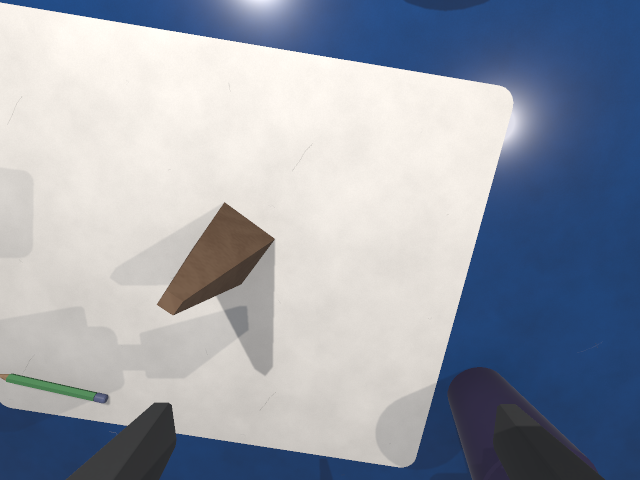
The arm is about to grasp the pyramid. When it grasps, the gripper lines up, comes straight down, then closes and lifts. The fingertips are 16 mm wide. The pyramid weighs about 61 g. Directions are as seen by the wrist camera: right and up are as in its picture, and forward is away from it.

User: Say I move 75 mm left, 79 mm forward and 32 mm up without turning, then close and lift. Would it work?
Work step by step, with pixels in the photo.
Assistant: Open fingertips: (97, 286) and (278, 285)
Their height above the table: 88 mm
Way in: clear.
The fingers overlap it by 22 mm from their tips.
Width at the pads: 23 mm
Once gripped, the pads press on it about 15° from head-on.
Weight: about 61 g
Center of mass: (219, 256), 0 mm horizontally from the middle of where it's gripped
The pads can hold that.
Answer: Yes.

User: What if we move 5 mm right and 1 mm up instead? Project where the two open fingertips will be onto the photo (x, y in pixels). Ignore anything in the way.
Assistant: (189, 419) and (510, 421)

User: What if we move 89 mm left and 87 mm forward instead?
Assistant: (81, 340) and (254, 340)

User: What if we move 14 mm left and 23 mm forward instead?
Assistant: (163, 390) and (426, 391)
